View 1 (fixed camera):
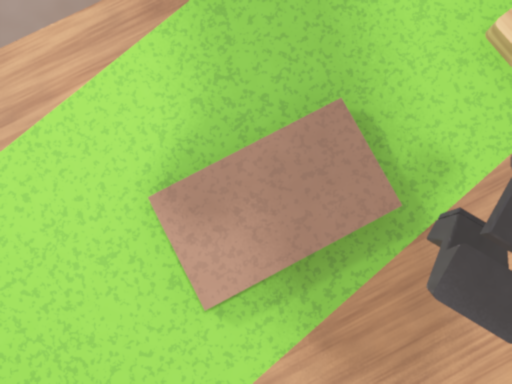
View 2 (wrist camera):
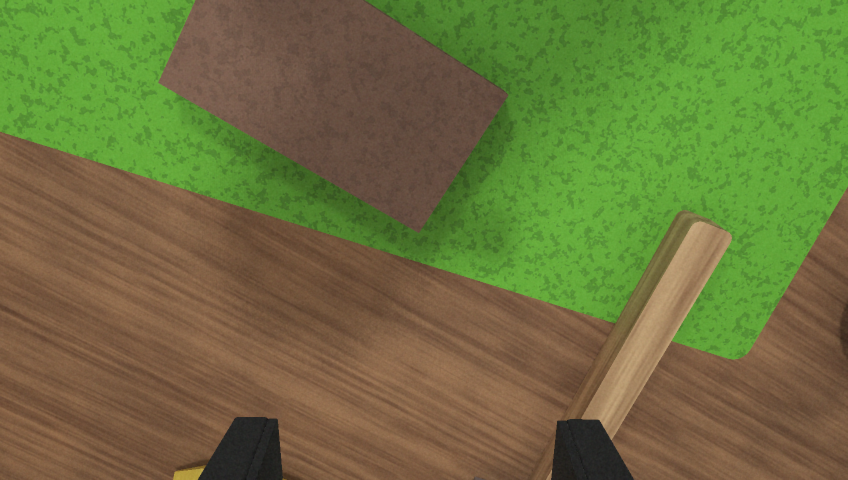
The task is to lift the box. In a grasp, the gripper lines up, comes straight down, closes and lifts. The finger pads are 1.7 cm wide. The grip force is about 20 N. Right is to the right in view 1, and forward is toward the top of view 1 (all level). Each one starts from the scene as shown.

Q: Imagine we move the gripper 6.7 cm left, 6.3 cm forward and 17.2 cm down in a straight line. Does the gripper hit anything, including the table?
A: Yes

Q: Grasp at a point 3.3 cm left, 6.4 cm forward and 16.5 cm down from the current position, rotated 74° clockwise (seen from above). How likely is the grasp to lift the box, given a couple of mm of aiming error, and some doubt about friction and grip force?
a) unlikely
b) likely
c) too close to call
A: a

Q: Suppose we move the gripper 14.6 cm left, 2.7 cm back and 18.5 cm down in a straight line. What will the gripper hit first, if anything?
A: The box
